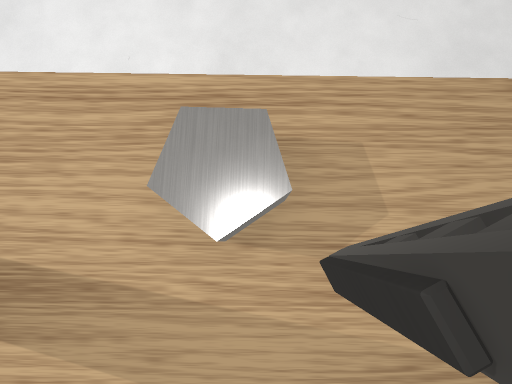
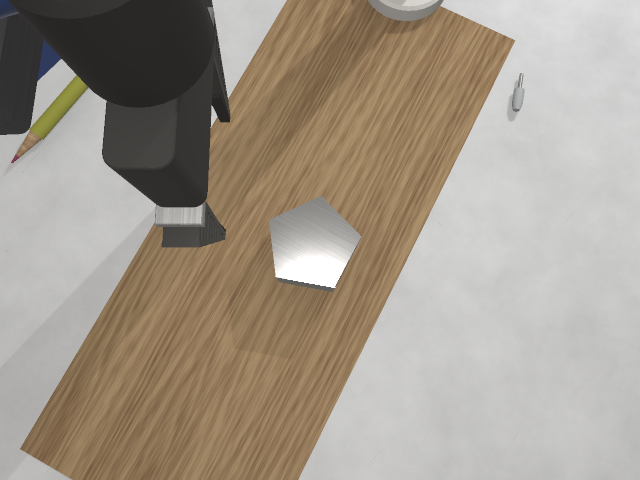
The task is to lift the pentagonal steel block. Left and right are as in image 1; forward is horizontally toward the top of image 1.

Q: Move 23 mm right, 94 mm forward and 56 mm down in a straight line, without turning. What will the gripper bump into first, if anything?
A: Nothing
